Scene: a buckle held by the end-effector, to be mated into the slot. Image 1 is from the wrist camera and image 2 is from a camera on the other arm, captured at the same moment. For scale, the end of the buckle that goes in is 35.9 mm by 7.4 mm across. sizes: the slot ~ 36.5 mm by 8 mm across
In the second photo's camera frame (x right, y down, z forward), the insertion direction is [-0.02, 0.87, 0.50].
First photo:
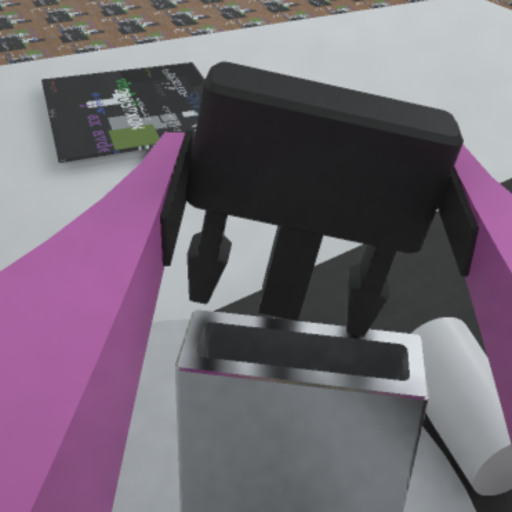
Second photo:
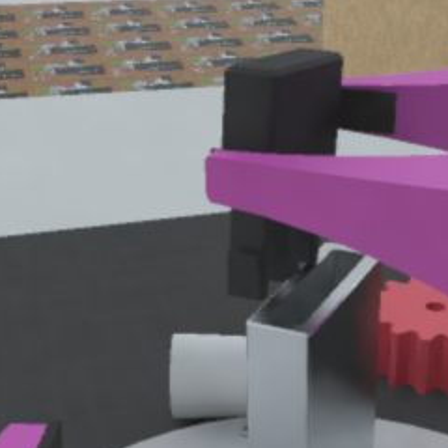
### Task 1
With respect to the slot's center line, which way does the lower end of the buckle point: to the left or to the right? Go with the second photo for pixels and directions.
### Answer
Left
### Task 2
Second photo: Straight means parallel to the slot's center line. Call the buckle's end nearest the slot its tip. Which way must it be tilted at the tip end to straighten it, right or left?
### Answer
right
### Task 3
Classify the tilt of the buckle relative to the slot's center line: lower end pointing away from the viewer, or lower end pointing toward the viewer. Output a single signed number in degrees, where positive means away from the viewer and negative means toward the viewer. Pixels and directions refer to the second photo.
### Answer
-8.3
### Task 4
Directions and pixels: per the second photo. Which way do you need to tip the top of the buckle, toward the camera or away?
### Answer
toward
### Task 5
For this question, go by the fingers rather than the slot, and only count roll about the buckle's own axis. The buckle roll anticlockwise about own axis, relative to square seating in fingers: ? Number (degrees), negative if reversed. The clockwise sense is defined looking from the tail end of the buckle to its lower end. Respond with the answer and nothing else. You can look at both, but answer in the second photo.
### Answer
-3.8
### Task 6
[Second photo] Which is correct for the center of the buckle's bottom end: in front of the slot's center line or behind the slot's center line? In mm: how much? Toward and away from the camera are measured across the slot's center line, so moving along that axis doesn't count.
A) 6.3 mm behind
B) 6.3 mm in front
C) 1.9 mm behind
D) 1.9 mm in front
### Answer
D
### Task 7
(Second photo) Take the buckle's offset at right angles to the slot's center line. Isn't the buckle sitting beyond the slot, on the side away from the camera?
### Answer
No
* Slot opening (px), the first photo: x=303, y=350
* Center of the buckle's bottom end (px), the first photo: x=279, y=303
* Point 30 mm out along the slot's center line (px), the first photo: x=316, y=209
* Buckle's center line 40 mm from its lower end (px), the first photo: x=331, y=116
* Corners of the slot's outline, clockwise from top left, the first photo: x=205, y=321, x=407, y=344, x=410, y=381, x=195, y=356
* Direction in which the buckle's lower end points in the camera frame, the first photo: [-0.21, 0.87, 0.45]
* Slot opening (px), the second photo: x=318, y=284
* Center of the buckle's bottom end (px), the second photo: x=274, y=276
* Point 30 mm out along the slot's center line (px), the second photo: x=321, y=144
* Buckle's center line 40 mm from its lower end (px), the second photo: x=287, y=76
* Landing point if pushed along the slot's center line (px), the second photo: x=274, y=288
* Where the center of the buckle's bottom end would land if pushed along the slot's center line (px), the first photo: x=278, y=314
